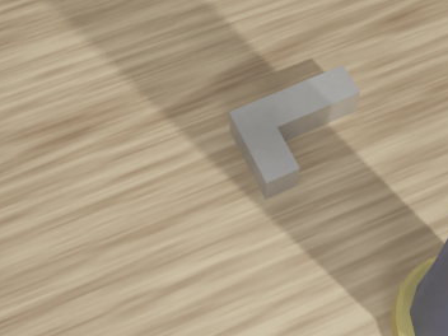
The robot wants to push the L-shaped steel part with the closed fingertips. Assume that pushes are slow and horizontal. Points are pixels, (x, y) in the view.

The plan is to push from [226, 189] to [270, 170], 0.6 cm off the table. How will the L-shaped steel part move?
It slides, and turns counterclockwise by about 20° (seen from above).
